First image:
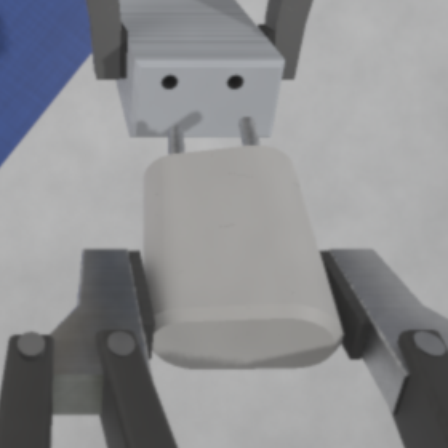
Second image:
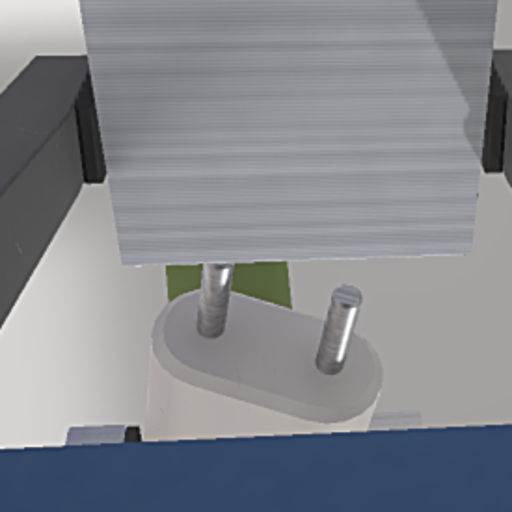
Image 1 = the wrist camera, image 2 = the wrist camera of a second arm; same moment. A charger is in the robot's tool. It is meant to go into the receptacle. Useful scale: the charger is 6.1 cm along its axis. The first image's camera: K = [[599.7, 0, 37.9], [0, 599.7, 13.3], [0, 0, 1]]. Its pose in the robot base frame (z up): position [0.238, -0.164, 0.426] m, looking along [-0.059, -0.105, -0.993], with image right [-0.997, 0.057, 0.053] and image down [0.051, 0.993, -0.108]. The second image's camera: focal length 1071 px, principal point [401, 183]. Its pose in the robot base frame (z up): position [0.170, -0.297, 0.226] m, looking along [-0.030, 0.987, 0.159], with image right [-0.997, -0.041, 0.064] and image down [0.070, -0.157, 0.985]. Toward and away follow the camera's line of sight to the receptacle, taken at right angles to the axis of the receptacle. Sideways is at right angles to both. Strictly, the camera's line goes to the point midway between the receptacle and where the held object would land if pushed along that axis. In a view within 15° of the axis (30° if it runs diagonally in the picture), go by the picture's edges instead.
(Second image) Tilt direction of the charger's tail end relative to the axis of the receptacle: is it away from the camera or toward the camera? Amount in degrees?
9° away
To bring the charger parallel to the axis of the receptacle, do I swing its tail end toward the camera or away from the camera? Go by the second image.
toward
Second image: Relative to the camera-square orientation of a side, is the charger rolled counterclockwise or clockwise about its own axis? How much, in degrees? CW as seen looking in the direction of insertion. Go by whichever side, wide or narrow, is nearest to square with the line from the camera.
8° counterclockwise
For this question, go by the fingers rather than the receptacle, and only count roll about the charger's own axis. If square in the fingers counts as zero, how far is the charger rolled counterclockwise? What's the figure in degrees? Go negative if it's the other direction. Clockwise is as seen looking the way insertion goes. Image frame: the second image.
17
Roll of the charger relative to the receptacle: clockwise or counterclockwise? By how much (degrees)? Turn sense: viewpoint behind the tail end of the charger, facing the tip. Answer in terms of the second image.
17° counterclockwise
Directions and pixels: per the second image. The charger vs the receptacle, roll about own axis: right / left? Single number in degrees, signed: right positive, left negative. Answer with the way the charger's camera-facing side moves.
-17
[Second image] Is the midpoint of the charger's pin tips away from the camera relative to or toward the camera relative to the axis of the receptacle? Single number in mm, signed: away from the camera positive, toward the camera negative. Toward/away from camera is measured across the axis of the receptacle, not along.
6.5
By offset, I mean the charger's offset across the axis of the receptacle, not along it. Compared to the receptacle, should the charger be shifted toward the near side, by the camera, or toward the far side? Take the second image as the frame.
Toward the near side, 6.5 mm.
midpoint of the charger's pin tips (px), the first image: [210, 125]
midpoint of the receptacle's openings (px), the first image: [202, 82]
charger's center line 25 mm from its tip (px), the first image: [219, 195]
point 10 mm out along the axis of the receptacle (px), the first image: [211, 100]
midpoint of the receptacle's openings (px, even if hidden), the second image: [284, 236]
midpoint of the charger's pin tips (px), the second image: [283, 275]
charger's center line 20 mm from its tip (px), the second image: [267, 356]
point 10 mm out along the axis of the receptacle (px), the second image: [286, 292]
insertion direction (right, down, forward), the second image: [0.04, -0.79, -0.61]
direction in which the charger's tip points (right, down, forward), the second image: [0.20, -0.69, -0.70]
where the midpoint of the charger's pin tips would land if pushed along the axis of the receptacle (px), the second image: [281, 205]
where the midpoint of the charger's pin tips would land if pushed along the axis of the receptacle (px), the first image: [198, 101]
